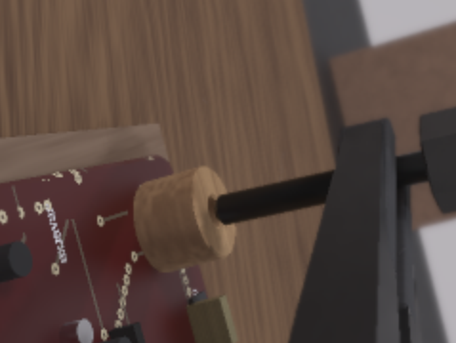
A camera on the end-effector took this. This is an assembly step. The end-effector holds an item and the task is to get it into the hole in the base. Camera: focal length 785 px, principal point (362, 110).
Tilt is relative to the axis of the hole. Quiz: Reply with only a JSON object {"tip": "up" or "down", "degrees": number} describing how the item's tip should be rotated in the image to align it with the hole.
{"tip": "down", "degrees": 3}
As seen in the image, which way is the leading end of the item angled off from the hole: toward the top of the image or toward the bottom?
top
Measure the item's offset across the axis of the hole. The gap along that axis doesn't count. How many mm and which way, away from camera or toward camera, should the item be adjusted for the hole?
5.6 mm away from the camera.
